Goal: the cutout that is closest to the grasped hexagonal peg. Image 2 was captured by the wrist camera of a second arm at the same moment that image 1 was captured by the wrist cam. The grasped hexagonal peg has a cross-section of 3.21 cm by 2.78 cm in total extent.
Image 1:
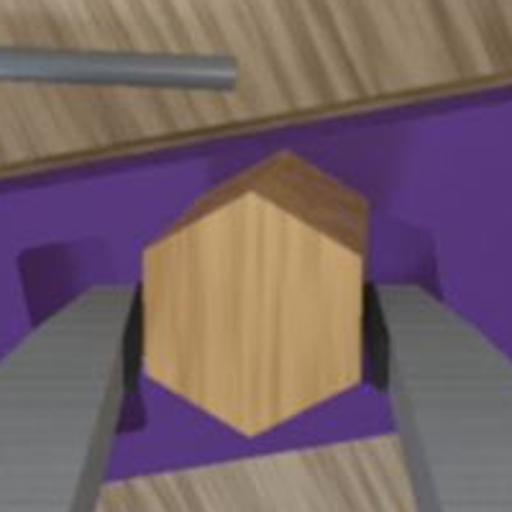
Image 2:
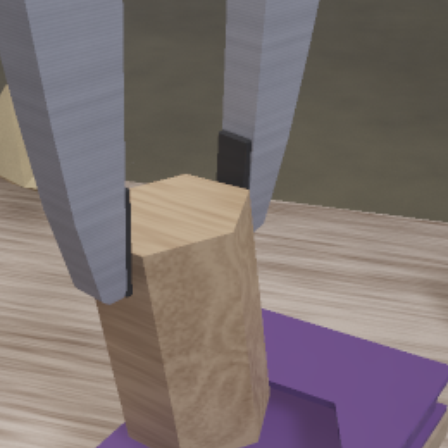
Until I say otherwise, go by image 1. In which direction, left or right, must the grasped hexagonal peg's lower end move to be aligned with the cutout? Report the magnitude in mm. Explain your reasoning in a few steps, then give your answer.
Leading end at [283, 244], cutout at [354, 293]
Gap along the axis ≈ 4.6 mm
Pushed straight in, it lands at [283, 237]
Its miss has a component of 61.4 px left
Scale that way ≈ 5.84 px/mm
Offset = 61.4 / 5.84 = 10.5 mm
So: right, 10.5 mm

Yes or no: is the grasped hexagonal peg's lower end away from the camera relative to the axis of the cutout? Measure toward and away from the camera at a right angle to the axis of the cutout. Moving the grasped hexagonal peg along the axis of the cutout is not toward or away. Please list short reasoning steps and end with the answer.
Image 1: leading end at [283, 244], cutout at [354, 293]
Image 2: leading end at [200, 414], cutout at [271, 425]
Let g be the gap along the axis, d the offset away from image 1's camera, and s the offset to the right in image 1
s ≈ -10.5 mm
In image 1 it looks -10.4 mm out along the axis: 0.32 g + 0.94 d + 0.08 s = -10.4
In image 2 it looks 1.3 mm out along the axis: 0.79 g - 0.28 d + 0.54 s = 1.3
Solving: g = 4.7 mm, d = -11.8 mm
So: no

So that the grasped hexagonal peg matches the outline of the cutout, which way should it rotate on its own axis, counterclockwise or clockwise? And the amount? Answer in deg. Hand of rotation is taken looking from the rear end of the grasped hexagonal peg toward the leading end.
counterclockwise, 11°

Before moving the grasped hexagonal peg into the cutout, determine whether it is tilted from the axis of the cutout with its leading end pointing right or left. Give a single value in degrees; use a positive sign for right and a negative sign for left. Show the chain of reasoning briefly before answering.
Leading end at [283, 244]
30 mm back along its center line: [264, 285]
If it were straight, that would be at [287, 302]
The difference has a component of 19.4 px left
At about 7.05 px/mm, that's 19.4 / 7.05 = 2.8 mm
Its rear end leans asin(2.8 / 30) = 5° that way, so its leading end points right
So: 5

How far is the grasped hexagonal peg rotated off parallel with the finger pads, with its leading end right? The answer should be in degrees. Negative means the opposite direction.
6

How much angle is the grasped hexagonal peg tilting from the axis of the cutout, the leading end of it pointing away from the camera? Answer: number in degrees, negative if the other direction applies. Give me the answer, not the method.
5

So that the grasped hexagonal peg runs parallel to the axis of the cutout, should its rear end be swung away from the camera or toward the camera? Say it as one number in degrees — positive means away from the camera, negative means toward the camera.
5
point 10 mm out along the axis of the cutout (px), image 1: [358, 312]
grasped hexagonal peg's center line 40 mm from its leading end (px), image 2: [171, 247]
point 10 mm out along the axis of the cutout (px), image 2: [273, 388]
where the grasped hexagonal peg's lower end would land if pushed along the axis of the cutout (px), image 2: [200, 431]

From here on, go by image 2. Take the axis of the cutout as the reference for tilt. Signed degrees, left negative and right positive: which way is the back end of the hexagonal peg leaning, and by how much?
-7°

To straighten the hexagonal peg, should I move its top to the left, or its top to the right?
Top to the right
